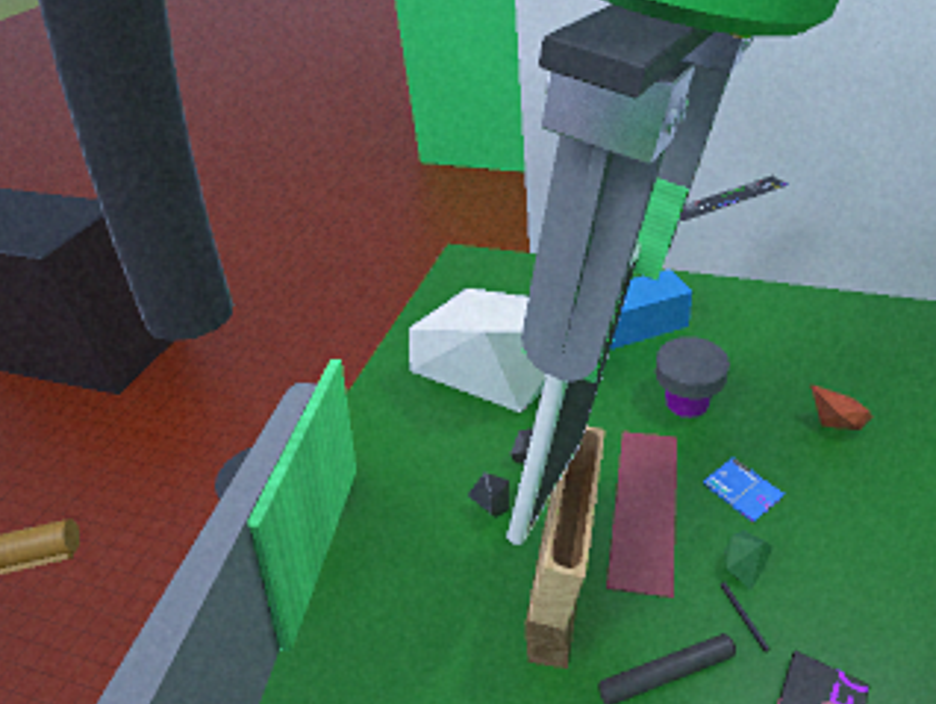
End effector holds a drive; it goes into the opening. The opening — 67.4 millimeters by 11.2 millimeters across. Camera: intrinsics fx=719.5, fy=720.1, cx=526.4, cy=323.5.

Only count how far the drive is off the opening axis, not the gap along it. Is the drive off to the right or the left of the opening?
It's off to the left.

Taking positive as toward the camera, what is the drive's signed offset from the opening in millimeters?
+3.7 mm

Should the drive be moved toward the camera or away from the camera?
away from the camera

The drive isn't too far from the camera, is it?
No, it isn't.

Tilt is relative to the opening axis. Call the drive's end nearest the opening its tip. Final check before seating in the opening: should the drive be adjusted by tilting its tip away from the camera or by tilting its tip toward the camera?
It should be adjusted by tilting its tip 4° away from the camera.

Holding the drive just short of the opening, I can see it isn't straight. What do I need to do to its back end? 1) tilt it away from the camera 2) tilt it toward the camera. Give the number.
2

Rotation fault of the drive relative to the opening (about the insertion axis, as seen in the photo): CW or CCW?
CW

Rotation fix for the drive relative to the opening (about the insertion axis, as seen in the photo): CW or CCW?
CCW
